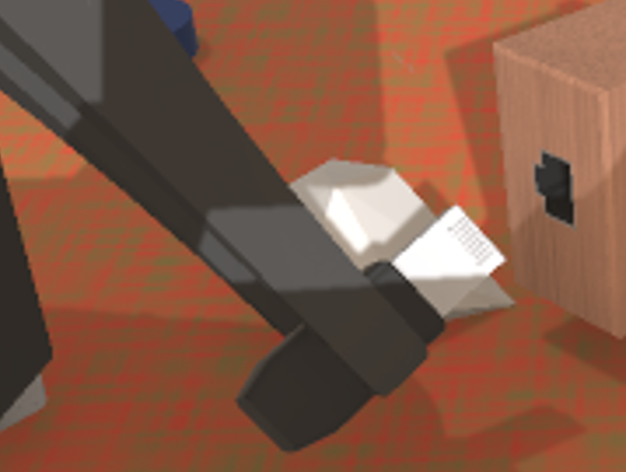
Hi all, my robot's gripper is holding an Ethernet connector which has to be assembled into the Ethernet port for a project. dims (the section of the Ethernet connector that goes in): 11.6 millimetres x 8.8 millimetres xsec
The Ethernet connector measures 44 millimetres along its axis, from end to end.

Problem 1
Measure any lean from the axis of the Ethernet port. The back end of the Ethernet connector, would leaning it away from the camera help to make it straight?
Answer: No
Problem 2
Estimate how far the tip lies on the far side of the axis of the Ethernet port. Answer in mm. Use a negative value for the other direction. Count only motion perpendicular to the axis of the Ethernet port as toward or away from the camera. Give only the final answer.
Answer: 2.7
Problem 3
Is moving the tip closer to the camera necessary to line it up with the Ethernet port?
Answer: yes
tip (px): [475, 234]
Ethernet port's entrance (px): [558, 189]
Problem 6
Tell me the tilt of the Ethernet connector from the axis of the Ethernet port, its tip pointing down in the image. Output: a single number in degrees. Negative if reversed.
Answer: -16
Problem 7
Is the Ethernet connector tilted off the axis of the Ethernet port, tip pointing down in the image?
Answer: no
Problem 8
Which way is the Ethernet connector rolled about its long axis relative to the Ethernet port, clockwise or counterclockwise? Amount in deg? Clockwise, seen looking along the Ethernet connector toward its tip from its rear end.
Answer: 36 deg counterclockwise
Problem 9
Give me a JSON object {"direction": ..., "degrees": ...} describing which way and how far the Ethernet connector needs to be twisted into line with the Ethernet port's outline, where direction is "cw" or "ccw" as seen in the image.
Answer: {"direction": "cw", "degrees": 36}
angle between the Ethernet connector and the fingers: 90 deg
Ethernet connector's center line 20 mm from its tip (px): [384, 316]
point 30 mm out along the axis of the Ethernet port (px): [411, 257]
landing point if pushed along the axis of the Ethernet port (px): [552, 197]
